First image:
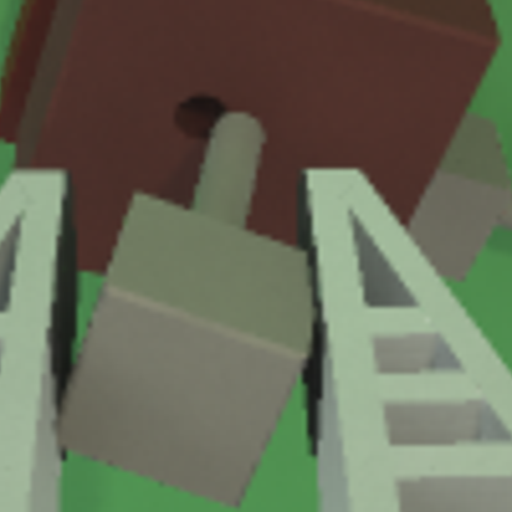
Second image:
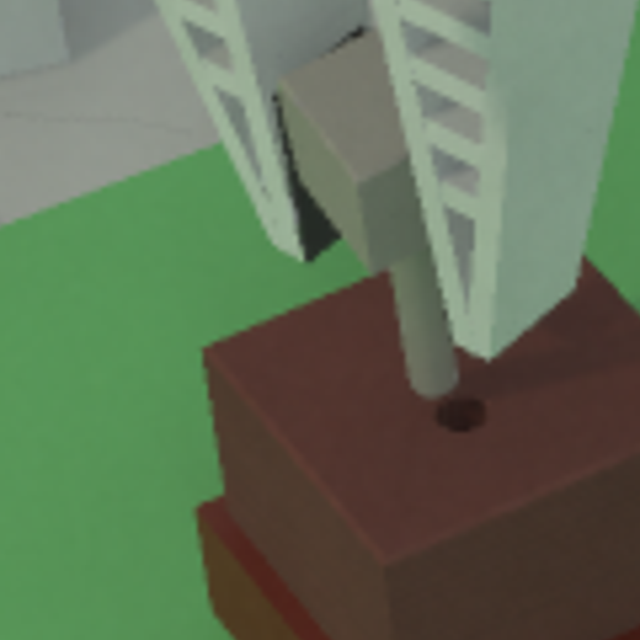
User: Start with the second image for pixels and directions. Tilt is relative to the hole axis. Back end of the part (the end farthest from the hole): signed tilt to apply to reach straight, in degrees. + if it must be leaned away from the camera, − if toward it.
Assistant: 12°
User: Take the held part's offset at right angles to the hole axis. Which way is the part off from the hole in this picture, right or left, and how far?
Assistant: Left, 3 mm
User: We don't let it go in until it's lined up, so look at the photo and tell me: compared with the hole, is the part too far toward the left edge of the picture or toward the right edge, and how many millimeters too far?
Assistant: Toward the left edge, 3 mm
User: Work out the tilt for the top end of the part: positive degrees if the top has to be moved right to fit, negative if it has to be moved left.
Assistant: +2°
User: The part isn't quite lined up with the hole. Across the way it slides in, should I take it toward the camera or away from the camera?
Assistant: toward
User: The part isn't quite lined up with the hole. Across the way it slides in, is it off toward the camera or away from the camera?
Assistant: away
